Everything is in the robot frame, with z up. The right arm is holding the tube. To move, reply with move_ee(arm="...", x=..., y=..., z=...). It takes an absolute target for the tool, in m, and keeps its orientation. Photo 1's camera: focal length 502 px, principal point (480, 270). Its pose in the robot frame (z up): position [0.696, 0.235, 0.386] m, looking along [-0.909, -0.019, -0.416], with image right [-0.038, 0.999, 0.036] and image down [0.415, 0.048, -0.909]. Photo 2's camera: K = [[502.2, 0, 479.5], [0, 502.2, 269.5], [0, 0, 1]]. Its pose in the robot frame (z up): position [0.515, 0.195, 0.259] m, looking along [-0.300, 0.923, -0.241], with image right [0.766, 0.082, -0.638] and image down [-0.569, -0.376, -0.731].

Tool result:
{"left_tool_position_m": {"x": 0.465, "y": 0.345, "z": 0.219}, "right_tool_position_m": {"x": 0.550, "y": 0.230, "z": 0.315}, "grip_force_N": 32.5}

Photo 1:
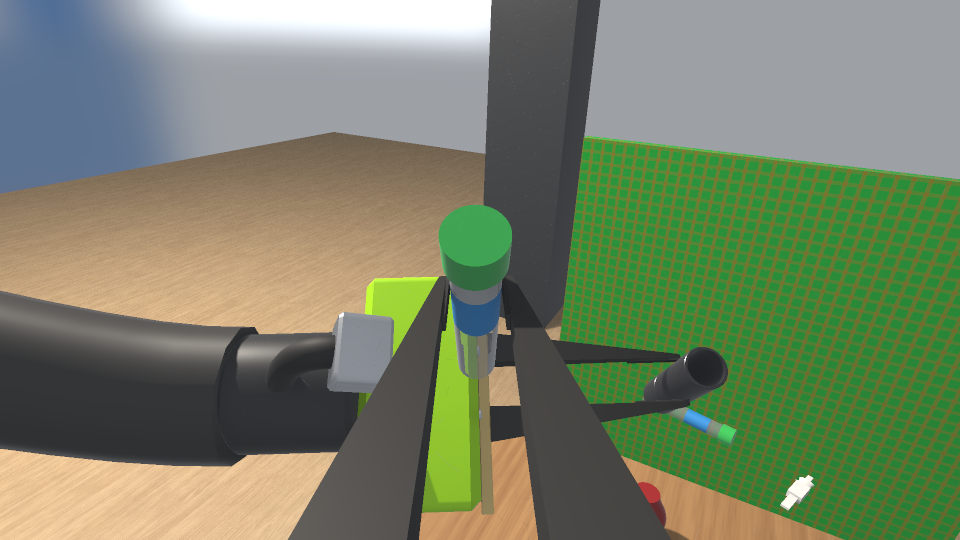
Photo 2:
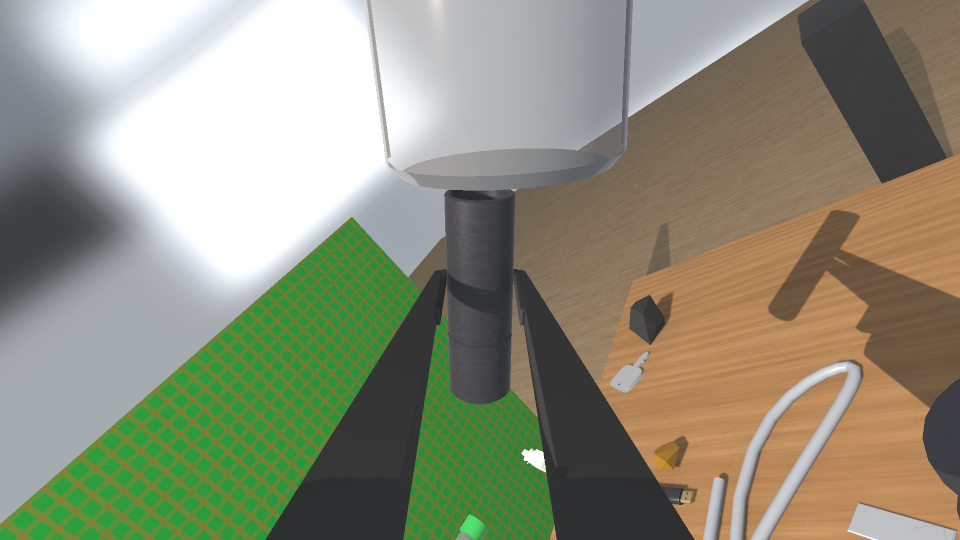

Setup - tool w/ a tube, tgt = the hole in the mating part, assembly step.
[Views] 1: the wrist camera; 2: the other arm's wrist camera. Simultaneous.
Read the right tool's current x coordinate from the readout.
0.550 m

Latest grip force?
32.5 N
